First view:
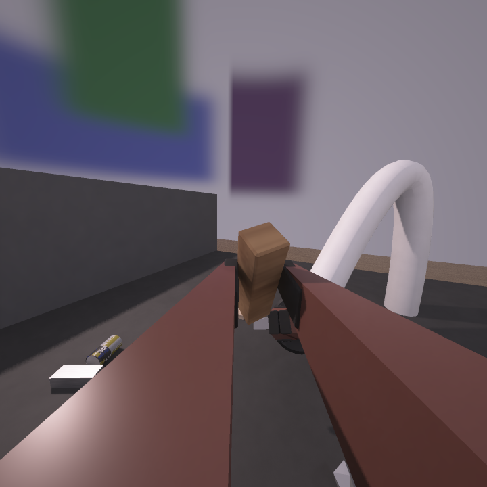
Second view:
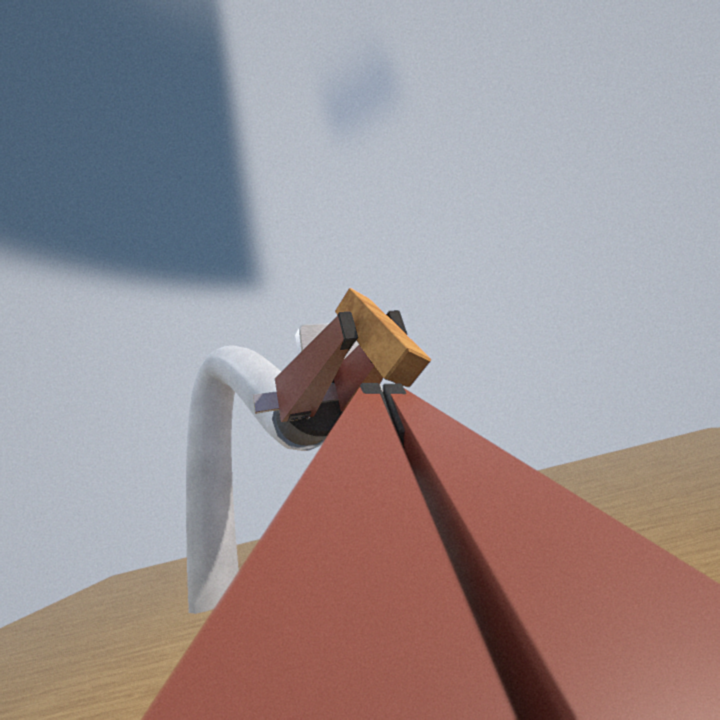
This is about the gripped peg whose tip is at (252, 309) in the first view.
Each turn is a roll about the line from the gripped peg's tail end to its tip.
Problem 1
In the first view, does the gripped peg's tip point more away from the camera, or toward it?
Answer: Away
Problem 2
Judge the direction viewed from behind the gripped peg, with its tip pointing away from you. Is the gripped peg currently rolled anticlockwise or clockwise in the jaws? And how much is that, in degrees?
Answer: 27 deg anticlockwise
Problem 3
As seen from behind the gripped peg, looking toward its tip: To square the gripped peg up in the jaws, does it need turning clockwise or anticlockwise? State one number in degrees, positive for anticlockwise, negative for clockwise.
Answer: -27
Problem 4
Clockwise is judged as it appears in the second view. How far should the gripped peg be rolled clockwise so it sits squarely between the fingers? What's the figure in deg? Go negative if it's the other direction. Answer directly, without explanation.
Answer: -27
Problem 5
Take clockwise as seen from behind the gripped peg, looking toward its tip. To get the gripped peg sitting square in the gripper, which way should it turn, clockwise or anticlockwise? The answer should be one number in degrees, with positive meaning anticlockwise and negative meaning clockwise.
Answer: -27
